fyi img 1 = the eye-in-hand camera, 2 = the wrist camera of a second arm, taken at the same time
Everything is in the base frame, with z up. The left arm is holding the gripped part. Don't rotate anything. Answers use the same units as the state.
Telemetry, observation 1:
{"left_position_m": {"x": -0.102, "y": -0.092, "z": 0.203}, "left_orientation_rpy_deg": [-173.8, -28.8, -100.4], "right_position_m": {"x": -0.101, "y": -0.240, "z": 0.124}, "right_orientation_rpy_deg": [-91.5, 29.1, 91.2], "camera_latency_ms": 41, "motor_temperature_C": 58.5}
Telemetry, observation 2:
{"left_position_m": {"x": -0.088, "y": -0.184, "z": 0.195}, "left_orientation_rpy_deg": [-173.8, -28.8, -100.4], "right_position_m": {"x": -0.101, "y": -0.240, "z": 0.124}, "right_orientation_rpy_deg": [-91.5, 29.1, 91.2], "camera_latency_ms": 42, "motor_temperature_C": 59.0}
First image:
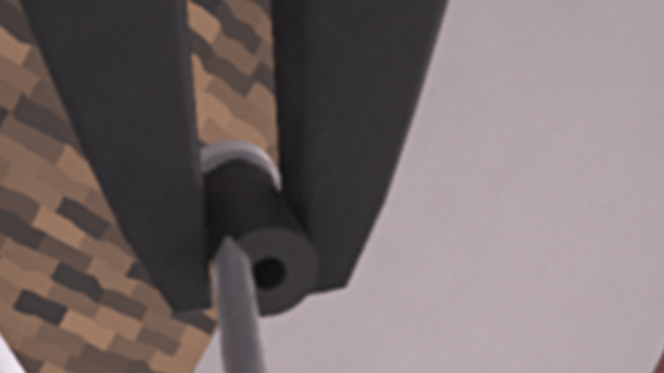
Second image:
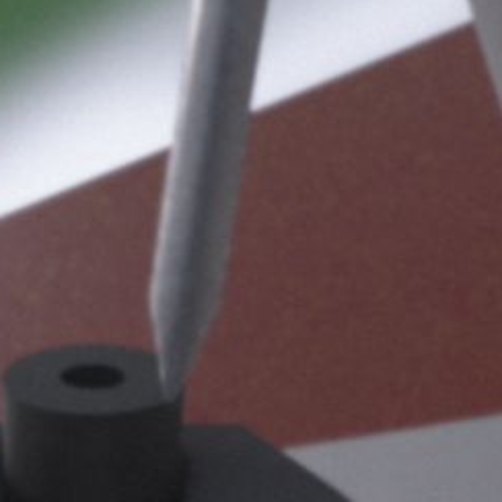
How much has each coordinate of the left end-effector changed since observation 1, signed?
{"x": 0.014, "y": -0.092, "z": -0.008}

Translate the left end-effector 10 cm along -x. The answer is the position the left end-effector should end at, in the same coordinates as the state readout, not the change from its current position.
{"x": -0.188, "y": -0.184, "z": 0.195}
